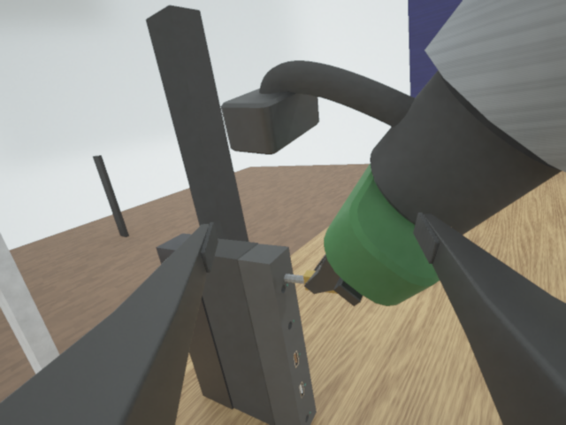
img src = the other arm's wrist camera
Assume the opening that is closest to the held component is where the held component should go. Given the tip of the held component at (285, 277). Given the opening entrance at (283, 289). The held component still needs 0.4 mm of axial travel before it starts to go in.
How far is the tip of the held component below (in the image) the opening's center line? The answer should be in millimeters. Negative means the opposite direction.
-8
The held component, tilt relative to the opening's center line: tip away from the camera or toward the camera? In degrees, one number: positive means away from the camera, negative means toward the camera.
-5
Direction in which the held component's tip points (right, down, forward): [-0.90, 0.00, 0.44]
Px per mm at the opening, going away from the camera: 0.7
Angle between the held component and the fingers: 48 deg
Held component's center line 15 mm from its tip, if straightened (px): (303, 280)
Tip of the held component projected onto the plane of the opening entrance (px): (285, 277)
